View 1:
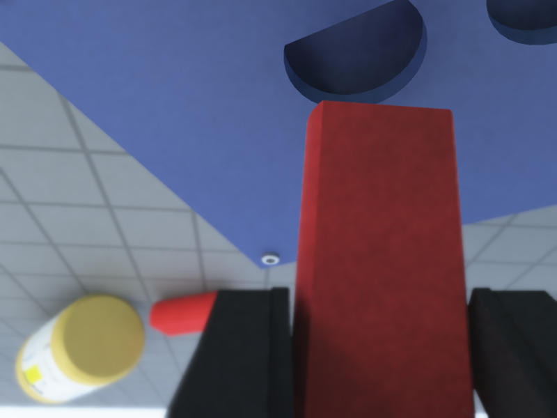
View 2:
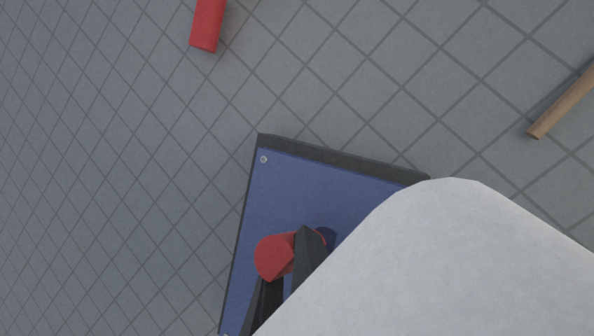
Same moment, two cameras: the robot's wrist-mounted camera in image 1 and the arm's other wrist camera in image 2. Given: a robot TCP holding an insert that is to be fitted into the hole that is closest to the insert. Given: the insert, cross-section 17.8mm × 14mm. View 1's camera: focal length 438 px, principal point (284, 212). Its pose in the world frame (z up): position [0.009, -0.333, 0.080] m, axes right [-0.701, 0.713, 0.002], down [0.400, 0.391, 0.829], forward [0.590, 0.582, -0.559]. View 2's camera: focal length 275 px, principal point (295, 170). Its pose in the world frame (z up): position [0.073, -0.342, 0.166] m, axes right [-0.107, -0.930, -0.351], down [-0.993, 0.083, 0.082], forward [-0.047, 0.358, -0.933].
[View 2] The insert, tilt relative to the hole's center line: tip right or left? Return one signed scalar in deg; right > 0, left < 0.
+6.2
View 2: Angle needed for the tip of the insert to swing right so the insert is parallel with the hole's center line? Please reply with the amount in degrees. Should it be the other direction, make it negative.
-6.2
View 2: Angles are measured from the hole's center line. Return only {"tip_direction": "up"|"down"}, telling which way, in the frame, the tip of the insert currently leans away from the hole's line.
{"tip_direction": "down"}
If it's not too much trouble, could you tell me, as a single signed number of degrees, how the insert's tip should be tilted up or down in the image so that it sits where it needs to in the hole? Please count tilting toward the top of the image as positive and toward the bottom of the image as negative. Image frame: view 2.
+11.2°
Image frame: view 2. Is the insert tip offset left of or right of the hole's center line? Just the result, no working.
left
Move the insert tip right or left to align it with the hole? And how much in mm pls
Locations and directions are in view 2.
right, 5 mm
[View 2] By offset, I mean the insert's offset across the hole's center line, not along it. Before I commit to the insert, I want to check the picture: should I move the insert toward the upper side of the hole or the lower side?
Move it toward the lower side in the picture.
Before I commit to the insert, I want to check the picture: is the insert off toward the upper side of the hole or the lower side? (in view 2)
It's off toward the upper side in the picture.
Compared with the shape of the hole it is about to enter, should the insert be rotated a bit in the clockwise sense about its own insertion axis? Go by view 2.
No
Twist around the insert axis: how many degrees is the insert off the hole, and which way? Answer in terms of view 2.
25.9°, clockwise
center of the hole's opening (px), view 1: (354, 56)
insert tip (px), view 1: (377, 129)
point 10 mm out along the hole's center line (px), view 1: (362, 110)
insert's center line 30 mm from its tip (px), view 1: (377, 386)
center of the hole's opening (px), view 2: (324, 243)
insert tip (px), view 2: (309, 247)
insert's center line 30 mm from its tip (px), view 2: (279, 256)
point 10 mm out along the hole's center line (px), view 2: (319, 250)
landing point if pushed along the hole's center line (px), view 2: (314, 241)
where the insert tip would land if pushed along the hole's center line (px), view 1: (370, 84)
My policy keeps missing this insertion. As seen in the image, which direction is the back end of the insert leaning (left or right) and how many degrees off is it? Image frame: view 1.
Left, 7.7 degrees
